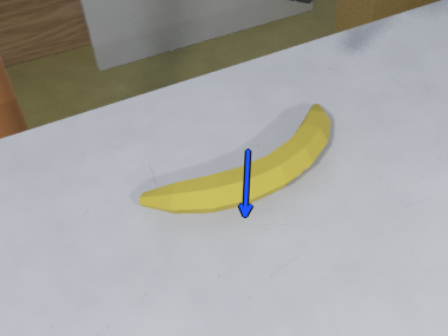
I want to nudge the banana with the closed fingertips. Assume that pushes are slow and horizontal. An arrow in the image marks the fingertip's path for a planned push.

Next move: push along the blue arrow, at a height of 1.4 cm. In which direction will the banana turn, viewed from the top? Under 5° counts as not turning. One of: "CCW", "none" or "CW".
CCW
